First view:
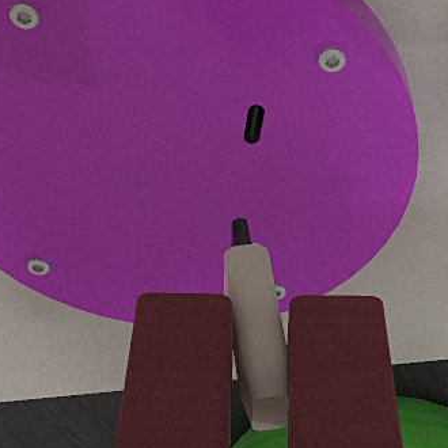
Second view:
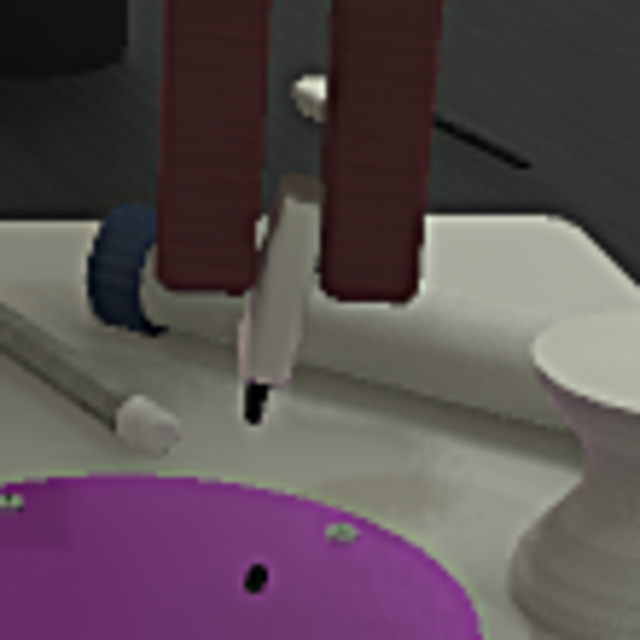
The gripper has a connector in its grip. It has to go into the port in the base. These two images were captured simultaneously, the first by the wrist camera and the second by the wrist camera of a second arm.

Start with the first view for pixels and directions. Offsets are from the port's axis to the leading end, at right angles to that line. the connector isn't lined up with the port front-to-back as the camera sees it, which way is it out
back, away from the camera
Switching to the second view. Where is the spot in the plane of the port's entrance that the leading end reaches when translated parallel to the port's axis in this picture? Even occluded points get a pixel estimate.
(243, 582)
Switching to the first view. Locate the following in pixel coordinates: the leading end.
(239, 234)
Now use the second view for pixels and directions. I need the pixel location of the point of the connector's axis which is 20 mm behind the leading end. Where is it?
(283, 274)
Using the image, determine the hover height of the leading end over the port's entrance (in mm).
26
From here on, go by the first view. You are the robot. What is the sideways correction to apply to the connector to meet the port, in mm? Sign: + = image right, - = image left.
+2 mm
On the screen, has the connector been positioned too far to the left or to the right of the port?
It has been positioned too far to the left.
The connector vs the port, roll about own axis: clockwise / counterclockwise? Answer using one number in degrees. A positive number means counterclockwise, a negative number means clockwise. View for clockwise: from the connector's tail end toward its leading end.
7
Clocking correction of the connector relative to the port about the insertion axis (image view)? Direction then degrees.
CW 7 deg
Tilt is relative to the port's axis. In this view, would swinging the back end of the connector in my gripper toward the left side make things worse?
No
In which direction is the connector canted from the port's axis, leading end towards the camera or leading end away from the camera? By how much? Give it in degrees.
5 degrees towards
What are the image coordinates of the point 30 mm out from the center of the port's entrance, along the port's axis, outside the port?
(250, 247)
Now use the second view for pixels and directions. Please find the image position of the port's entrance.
(256, 578)
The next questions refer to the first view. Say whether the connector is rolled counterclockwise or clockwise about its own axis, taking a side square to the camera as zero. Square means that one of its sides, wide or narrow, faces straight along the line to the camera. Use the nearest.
clockwise
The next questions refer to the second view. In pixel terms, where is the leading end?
(252, 410)
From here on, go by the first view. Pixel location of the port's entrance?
(253, 124)
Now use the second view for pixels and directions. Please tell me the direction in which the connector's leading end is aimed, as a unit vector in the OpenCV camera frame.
[-0.23, 0.79, 0.56]
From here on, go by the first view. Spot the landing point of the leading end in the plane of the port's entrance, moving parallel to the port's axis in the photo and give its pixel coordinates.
(243, 130)
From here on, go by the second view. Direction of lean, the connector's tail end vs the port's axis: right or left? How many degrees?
9 degrees right
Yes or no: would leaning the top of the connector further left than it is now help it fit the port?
yes
